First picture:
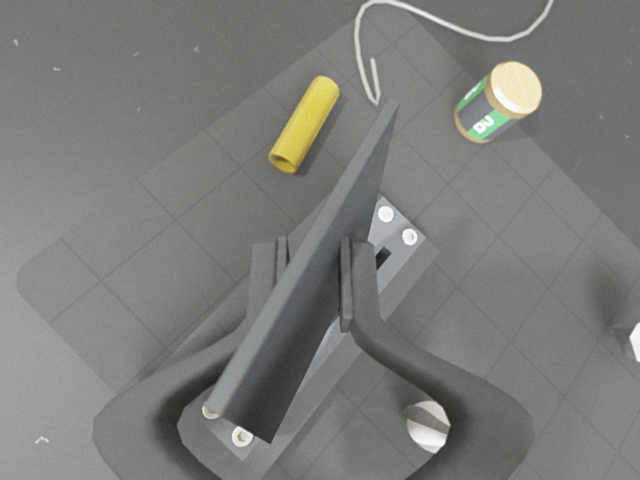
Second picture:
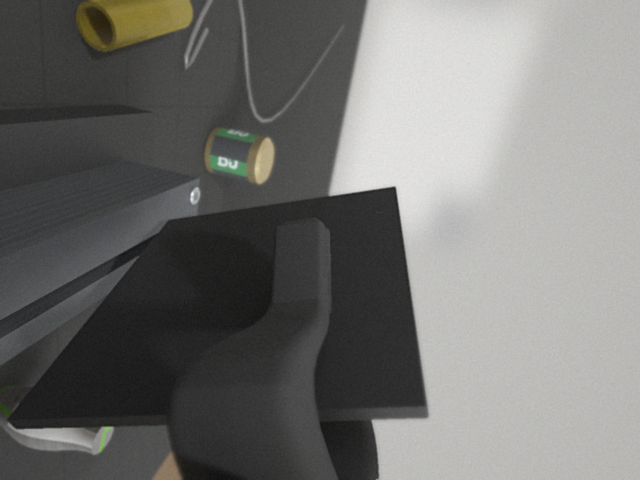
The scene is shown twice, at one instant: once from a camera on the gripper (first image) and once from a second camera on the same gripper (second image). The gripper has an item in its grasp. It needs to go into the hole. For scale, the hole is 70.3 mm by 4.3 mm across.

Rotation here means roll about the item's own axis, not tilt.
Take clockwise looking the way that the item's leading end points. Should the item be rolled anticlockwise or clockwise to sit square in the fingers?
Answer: Anticlockwise
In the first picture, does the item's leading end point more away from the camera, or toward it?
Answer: Away
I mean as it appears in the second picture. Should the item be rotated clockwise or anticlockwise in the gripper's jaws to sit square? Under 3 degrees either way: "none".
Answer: Anticlockwise
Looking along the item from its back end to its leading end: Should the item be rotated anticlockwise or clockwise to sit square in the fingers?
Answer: Anticlockwise
